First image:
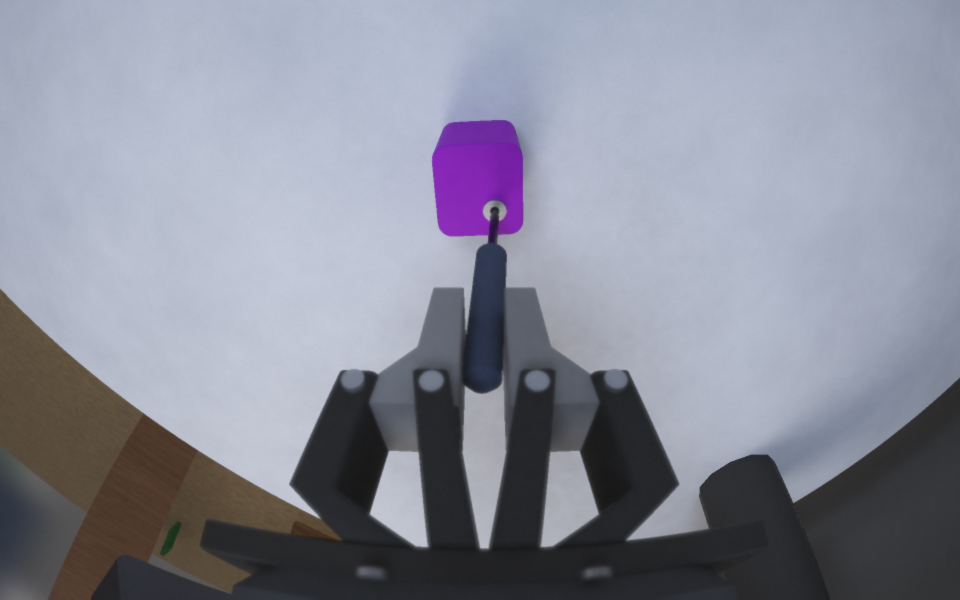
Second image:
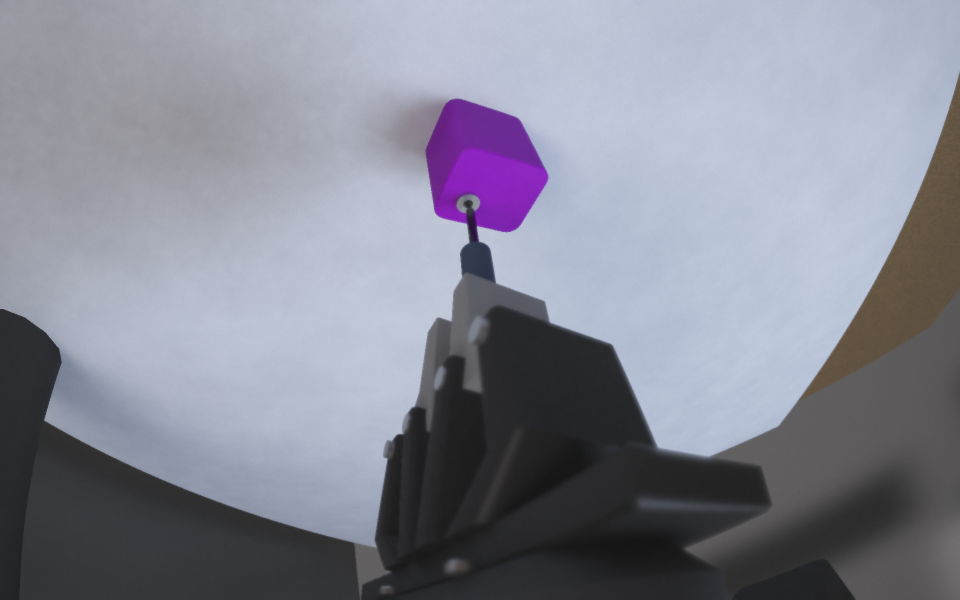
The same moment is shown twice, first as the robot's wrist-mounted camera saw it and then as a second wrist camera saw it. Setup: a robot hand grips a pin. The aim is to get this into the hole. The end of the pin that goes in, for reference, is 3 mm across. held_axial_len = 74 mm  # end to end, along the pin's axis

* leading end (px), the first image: (495, 210)
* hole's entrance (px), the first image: (494, 211)
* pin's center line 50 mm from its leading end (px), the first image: (487, 310)
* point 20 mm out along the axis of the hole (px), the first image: (496, 237)
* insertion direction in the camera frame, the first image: [0.00, -0.56, 0.83]
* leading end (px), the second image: (469, 204)
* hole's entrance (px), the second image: (468, 204)
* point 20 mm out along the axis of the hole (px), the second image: (478, 244)
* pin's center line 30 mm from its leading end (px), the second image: (476, 261)
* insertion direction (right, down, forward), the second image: [-0.18, -0.76, 0.63]
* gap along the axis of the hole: 0.2 mm
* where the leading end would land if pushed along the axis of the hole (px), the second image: (469, 204)
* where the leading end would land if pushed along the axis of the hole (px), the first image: (495, 209)

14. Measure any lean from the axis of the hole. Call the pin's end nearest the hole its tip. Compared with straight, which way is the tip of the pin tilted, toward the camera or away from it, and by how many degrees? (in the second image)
Away from the camera, 7°

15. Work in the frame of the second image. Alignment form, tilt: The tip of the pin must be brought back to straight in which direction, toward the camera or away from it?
The tip must be brought back 7° toward the camera.

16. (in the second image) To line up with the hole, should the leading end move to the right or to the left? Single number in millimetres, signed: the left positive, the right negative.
+0.3

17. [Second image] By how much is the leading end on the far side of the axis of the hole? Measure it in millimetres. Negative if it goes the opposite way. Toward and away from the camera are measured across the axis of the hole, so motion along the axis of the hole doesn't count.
+0.4

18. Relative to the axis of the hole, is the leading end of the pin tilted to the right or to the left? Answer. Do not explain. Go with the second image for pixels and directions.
right

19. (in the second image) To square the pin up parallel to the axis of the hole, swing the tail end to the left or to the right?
right

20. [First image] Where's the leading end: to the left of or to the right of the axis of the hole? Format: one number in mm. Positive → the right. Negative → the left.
+0.1
